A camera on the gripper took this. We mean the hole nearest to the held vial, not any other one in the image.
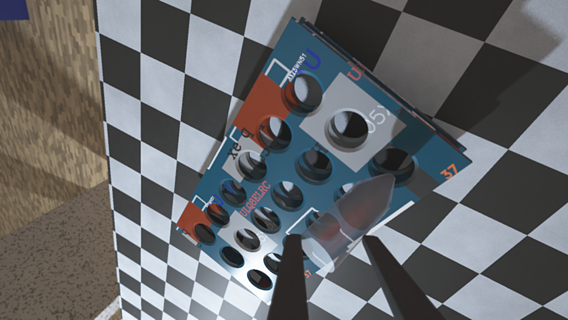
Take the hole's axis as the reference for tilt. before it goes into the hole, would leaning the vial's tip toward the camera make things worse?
yes
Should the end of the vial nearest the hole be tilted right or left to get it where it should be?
left
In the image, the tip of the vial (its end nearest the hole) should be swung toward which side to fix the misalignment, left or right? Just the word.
left
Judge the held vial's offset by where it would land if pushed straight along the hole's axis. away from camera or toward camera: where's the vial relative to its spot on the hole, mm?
away from camera, 4 mm
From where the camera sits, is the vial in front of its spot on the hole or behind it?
behind
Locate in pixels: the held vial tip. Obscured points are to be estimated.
(390, 177)
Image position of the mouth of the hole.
(392, 167)
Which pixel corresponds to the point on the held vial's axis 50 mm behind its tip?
(336, 232)
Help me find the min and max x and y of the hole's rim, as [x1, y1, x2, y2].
[371, 149, 414, 185]
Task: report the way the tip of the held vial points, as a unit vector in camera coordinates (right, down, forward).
[0.72, -0.51, 0.48]
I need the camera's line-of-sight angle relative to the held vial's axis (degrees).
47 degrees
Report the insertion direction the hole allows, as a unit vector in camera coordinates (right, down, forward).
[0.37, -0.44, 0.82]
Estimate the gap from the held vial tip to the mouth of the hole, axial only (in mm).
4 mm
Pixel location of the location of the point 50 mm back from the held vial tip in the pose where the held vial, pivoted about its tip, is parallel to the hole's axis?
(385, 235)
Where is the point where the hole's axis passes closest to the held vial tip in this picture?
(392, 170)
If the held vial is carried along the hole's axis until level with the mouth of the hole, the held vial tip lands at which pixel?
(391, 174)
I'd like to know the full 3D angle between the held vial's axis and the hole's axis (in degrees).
28 degrees
